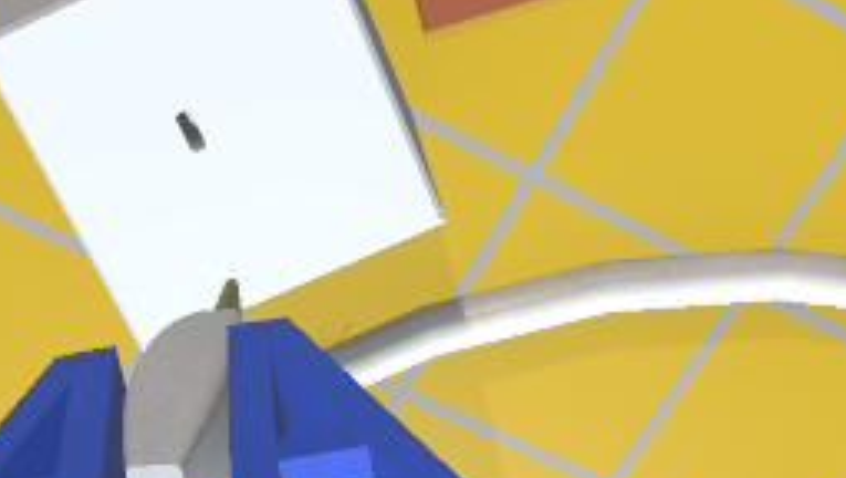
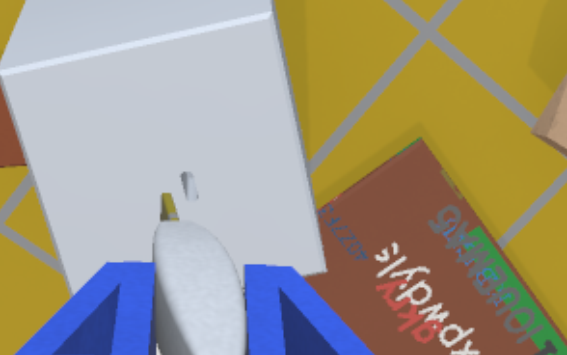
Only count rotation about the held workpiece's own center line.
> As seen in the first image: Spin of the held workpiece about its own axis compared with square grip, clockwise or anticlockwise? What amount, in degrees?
3 degrees clockwise
